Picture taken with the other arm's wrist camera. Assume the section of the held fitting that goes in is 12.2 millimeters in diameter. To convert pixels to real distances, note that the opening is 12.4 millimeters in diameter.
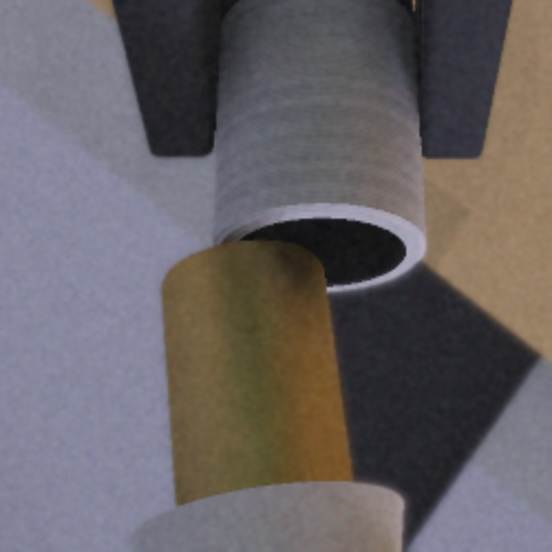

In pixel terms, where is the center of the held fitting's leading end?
(242, 274)
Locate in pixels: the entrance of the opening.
(319, 254)
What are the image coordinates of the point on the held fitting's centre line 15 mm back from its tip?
(263, 476)
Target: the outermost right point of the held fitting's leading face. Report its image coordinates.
(318, 265)
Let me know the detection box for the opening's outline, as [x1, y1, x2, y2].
[235, 219, 403, 286]
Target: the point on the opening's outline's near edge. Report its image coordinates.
(322, 219)
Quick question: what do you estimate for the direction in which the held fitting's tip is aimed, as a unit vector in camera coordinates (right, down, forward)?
[-0.15, -0.82, 0.55]
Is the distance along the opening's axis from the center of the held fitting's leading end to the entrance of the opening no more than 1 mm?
yes
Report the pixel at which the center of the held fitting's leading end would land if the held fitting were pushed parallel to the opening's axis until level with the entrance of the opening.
(242, 263)
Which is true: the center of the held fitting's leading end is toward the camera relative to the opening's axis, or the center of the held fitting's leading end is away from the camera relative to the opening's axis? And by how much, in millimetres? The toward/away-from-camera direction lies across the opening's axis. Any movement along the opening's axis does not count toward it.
away, 2 mm
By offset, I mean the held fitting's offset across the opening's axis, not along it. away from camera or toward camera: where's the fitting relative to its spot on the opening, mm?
away from camera, 2 mm
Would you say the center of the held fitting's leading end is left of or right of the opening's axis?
left
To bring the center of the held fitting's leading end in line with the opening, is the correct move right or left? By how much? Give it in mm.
right, 6 mm
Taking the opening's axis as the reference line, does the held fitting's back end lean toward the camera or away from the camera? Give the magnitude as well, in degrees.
toward, 2°
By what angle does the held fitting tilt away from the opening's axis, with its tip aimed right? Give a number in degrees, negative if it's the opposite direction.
-7
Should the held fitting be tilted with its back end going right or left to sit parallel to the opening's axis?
left
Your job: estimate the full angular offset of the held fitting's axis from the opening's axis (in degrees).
7°
